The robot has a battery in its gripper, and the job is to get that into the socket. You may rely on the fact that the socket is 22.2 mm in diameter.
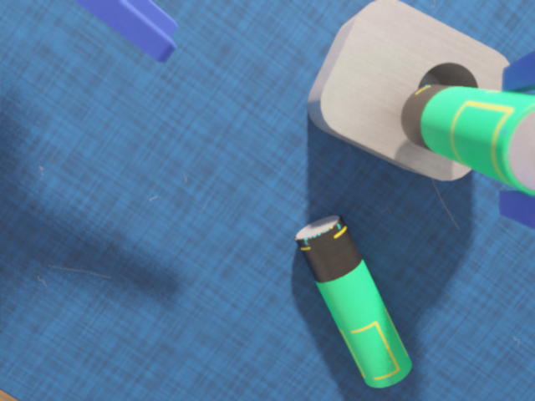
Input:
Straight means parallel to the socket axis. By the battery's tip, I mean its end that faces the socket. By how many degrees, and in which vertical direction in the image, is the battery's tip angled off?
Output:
5° up
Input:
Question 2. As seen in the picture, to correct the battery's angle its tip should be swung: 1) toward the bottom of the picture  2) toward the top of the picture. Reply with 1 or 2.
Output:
1
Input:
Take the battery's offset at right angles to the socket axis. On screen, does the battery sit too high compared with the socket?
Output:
No
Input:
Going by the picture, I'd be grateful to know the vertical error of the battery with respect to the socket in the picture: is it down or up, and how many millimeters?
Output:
Down, 7.0 mm
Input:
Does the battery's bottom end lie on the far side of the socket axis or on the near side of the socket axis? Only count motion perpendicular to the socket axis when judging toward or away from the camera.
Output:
near side
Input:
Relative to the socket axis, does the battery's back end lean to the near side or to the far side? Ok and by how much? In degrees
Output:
0°
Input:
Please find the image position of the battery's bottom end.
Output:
x=431, y=116
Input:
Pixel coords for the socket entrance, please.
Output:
x=447, y=94
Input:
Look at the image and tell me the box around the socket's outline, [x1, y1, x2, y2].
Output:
[416, 62, 478, 126]
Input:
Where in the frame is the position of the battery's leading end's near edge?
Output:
x=400, y=118
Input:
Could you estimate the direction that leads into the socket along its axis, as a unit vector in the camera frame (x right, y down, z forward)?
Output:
[-0.06, -0.15, 0.99]
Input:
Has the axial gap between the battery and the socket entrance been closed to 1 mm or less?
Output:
no
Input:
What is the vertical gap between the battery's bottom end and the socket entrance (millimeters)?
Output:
7.5 mm
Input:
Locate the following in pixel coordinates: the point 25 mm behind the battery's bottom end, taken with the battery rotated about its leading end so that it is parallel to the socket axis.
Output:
x=462, y=116
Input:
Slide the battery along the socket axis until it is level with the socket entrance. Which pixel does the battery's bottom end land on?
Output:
x=423, y=116
